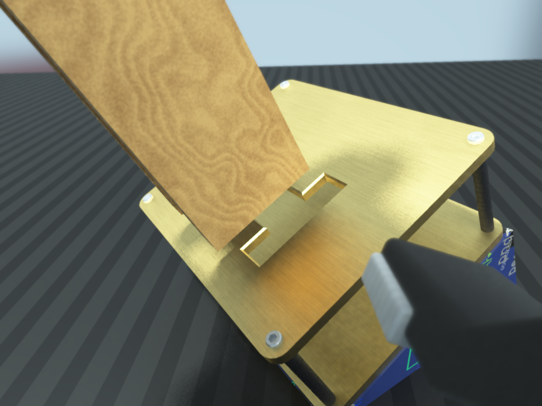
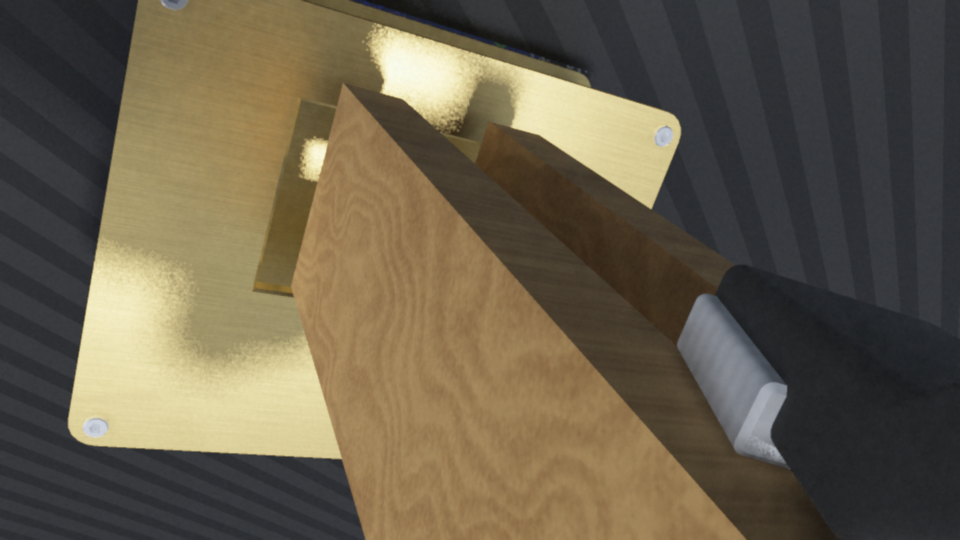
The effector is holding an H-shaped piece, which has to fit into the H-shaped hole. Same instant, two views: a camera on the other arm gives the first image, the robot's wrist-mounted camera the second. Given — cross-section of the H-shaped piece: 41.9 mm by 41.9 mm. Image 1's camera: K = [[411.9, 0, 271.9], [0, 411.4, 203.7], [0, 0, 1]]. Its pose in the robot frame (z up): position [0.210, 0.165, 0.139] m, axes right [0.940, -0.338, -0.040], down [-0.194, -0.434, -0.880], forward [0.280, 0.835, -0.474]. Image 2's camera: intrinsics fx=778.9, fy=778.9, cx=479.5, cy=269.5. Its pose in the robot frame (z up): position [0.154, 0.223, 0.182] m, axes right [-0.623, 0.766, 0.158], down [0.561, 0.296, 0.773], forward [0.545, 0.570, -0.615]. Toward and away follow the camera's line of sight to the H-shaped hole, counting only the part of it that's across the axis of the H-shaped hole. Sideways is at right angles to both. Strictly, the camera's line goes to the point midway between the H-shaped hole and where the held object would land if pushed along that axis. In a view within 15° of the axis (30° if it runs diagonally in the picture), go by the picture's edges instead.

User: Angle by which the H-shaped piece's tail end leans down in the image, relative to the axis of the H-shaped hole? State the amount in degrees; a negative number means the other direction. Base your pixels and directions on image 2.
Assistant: 0.0
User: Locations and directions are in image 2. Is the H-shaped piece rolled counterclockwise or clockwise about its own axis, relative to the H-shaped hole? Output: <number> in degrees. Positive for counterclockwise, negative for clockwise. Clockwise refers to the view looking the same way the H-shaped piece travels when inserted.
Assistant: 0.1
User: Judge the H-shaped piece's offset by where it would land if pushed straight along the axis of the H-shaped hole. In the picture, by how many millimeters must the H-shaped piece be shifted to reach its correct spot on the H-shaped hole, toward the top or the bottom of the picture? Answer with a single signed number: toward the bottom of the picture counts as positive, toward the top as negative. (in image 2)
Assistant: +6 mm
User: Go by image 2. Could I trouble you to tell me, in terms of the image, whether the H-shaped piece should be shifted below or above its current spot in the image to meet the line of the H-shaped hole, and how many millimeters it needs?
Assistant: Below, 6 mm
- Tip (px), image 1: [234, 187]
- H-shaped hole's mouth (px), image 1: [270, 201]
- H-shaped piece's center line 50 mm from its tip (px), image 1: [155, 72]
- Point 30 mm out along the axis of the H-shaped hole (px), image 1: [234, 143]
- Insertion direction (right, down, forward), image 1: [0.41, 0.65, 0.63]
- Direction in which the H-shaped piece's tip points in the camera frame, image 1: [0.41, 0.65, 0.63]
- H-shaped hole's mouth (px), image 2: [374, 217]
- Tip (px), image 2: [416, 209]
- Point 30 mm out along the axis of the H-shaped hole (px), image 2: [409, 274]
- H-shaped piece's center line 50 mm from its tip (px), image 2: [505, 325]
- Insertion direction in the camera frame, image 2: [-0.33, -0.41, 0.85]
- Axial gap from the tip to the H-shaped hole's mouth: 13 mm
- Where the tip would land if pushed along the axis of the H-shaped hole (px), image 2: [400, 188]
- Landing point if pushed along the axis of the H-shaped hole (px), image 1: [250, 210]
